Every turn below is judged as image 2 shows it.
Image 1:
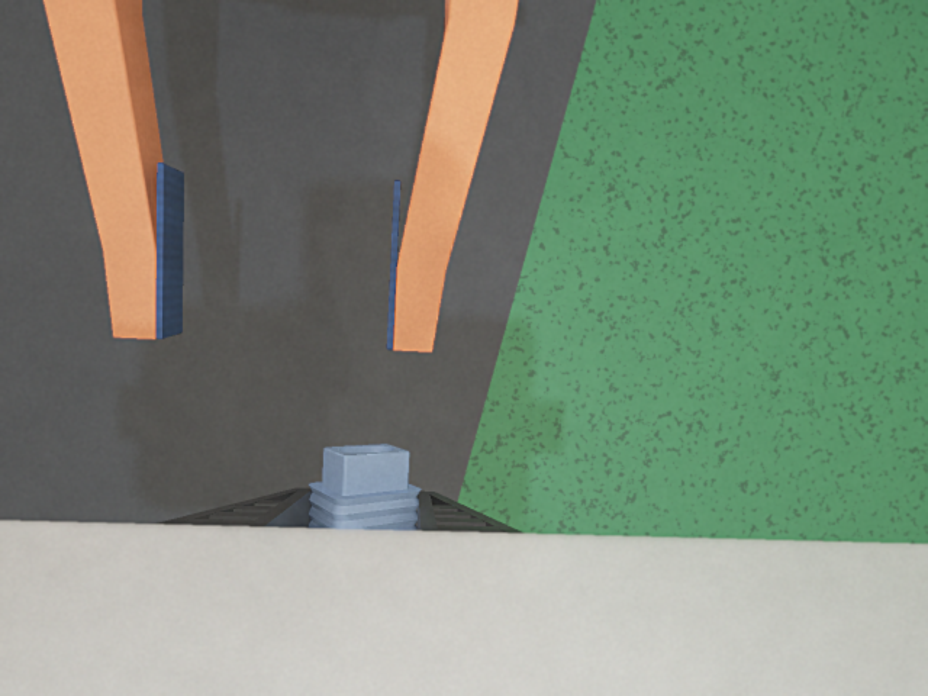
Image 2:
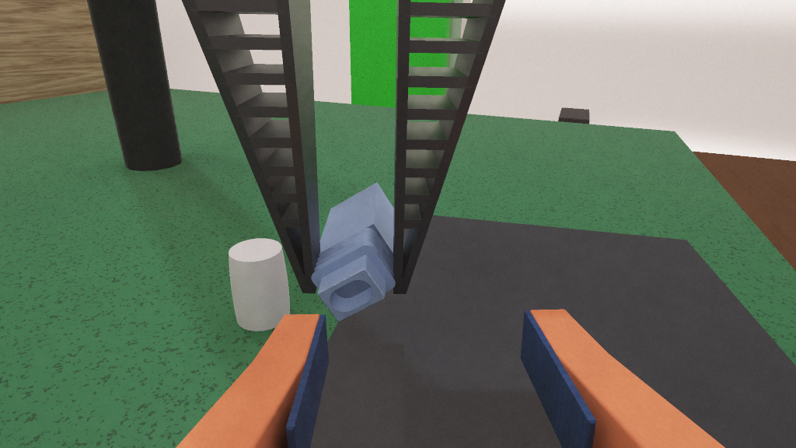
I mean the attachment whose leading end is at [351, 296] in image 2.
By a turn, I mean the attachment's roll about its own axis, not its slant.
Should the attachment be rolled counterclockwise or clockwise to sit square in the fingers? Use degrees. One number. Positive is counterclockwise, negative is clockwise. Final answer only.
-31
